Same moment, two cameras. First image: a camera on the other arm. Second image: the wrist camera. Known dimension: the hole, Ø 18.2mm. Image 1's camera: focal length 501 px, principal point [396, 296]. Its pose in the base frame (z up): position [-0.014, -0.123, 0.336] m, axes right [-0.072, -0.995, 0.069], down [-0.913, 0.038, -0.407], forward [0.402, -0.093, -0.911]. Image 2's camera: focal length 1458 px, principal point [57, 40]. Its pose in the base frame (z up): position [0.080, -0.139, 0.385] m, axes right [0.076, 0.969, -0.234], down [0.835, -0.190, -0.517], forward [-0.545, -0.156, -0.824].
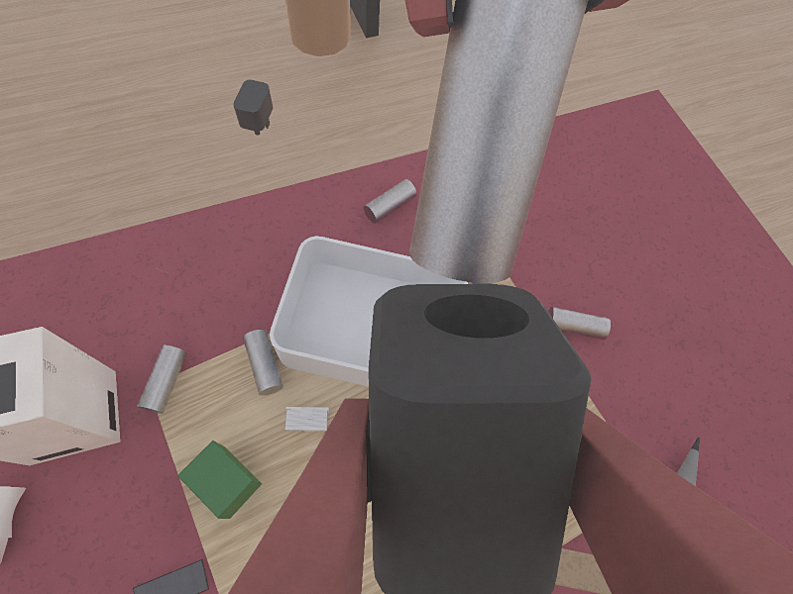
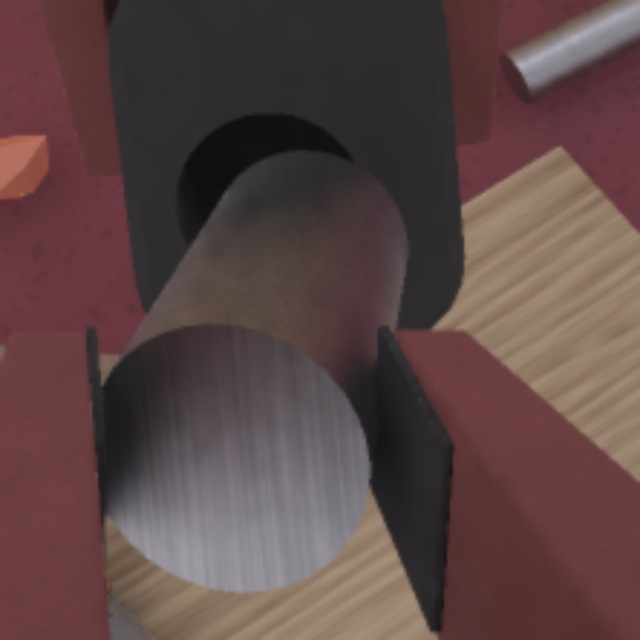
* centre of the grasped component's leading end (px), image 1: [460, 261]
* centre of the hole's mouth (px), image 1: [476, 314]
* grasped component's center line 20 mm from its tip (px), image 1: [487, 140]
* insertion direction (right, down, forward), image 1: [0.00, 0.92, 0.38]
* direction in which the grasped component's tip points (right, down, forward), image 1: [-0.16, 0.89, 0.42]
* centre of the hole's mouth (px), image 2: [269, 203]
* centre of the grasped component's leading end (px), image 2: [308, 244]
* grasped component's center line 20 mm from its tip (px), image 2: [278, 321]
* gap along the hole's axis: 9.4 mm
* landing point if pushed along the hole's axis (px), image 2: [303, 212]
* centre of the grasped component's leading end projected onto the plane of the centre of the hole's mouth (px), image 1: [457, 311]
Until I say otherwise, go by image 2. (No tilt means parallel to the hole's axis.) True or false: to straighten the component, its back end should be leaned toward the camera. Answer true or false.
false
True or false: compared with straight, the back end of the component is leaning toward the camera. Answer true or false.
true
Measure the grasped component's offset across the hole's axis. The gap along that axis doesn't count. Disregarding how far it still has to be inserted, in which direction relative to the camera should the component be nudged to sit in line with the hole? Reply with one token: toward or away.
toward
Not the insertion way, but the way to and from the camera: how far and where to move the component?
1.1 mm closer to the camera
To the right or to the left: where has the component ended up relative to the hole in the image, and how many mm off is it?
To the right, 3.1 mm
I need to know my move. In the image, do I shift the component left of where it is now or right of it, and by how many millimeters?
Left of it, 3.1 mm
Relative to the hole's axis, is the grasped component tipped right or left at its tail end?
left
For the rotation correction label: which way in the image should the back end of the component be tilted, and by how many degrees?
Right, 9°
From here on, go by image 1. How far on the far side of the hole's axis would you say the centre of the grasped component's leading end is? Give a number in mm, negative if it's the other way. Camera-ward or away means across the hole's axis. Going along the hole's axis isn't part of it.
0.6
